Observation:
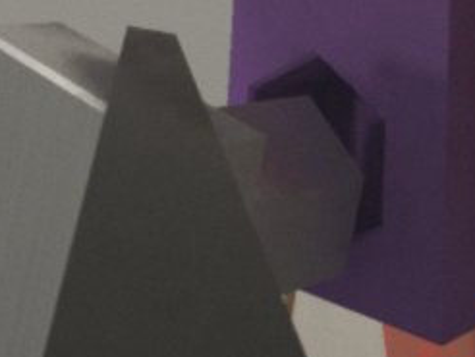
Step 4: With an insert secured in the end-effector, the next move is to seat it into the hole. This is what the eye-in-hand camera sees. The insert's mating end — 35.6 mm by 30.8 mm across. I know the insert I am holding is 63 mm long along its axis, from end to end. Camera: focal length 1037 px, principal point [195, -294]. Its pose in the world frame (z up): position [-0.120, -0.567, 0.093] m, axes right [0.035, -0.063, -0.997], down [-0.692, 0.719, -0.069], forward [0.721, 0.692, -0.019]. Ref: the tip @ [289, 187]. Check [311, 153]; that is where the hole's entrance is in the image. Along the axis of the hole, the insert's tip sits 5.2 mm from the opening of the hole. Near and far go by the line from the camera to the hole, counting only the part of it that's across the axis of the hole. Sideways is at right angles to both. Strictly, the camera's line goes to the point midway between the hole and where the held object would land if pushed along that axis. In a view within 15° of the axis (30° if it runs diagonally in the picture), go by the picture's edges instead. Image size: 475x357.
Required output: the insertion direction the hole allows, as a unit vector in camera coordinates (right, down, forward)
[0.68, 0.17, 0.71]
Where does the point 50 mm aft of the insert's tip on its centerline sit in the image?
[93, 232]
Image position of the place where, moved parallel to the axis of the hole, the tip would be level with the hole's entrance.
[305, 182]
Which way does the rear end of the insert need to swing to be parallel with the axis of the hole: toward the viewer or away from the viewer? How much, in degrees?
away, 1 degree
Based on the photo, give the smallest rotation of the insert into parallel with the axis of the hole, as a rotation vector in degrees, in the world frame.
[-1, -1, -1]
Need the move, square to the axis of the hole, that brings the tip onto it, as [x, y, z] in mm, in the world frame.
[4.1, -4.0, -0.7]
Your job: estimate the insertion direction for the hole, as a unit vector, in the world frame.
[0.42, 0.57, -0.71]
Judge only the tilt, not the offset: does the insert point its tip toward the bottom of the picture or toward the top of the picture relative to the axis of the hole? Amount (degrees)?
down, 1 degree
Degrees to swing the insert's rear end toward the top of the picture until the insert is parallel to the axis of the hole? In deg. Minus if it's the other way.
-1
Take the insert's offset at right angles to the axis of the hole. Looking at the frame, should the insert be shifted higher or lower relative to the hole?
Higher
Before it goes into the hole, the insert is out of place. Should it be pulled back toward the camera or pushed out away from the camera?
Pulled back
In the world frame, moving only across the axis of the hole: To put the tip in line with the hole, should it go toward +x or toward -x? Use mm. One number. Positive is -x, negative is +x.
-4.1
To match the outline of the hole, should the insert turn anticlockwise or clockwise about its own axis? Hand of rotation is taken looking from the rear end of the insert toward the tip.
anticlockwise
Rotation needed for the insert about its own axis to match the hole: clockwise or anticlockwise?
anticlockwise
